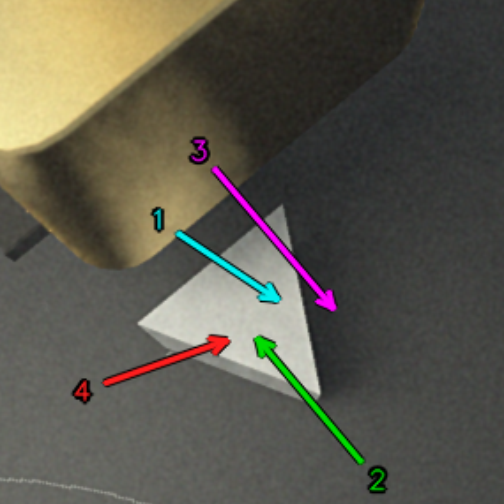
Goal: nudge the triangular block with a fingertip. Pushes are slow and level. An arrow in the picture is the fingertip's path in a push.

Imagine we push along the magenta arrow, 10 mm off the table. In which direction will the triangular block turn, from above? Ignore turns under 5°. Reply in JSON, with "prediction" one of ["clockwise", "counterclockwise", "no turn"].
{"prediction": "clockwise"}
